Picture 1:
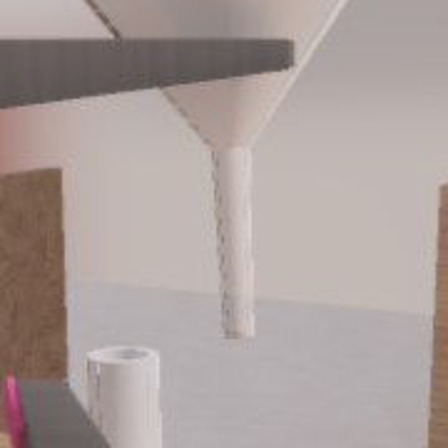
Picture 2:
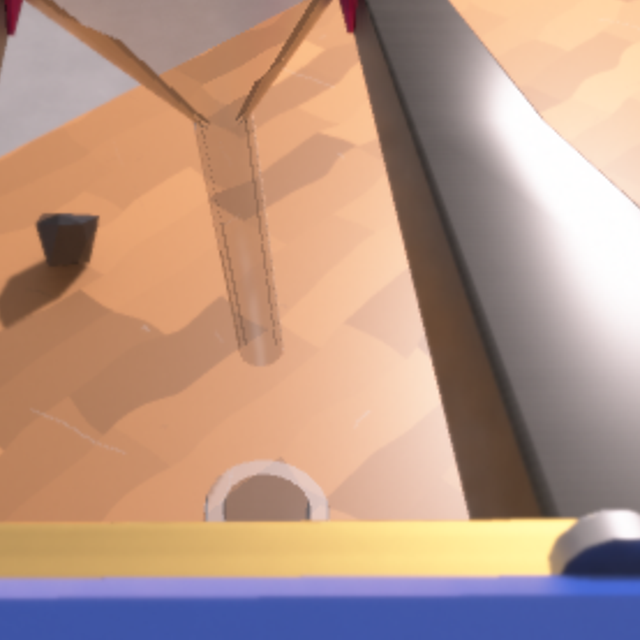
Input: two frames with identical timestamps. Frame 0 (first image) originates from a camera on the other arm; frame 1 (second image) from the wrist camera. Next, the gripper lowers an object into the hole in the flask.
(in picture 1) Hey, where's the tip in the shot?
(238,336)

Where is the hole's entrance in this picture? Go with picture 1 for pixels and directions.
(123,354)

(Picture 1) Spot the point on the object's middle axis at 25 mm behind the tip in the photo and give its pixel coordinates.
(232,198)

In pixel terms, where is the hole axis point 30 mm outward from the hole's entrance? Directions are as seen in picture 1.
(119,191)

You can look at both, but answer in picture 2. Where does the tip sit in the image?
(261,349)

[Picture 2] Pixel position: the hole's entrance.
(266,509)

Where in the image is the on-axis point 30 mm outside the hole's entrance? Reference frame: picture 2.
(273,278)

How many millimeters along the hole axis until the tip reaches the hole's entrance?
2.5 mm

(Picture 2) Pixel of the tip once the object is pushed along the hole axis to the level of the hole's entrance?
(261,366)

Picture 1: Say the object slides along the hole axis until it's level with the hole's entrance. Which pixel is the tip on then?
(238,350)

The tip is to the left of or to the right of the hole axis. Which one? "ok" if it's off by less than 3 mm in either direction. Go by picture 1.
right

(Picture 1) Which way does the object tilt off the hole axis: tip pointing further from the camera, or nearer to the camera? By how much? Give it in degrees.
8 deg nearer

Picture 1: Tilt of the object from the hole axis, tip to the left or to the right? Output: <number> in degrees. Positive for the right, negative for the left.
2

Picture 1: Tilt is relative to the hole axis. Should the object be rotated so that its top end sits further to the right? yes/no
yes

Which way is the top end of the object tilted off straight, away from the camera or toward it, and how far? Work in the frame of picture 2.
Toward the camera, 2 degrees

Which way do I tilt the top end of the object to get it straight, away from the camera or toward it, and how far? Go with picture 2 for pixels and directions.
Away from the camera, 2 degrees

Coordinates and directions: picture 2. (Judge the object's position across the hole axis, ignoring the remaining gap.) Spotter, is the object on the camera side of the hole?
No

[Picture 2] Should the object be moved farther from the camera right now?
No
